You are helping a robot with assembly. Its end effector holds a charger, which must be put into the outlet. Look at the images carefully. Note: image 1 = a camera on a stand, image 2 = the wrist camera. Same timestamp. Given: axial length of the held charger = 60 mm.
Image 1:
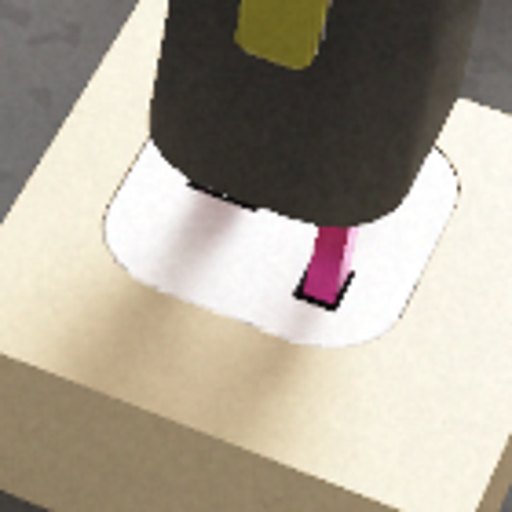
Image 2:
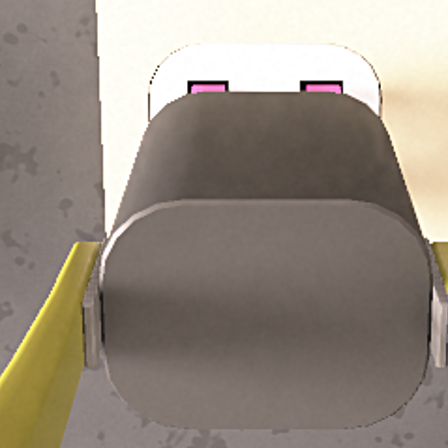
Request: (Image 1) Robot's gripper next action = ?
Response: It's lined up and straight, so push it straight in.
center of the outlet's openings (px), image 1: (282, 205)
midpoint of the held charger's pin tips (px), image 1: (283, 206)
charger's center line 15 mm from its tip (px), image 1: (301, 121)
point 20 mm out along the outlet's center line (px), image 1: (306, 92)
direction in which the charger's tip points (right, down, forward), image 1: [-0.07, 0.80, 0.59]
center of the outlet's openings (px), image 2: (264, 141)
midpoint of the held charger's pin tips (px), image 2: (266, 140)
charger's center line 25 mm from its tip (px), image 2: (266, 198)
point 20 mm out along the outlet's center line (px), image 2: (264, 186)
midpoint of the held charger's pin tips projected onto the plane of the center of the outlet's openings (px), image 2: (266, 139)
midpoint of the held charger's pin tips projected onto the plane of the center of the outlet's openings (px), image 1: (283, 207)
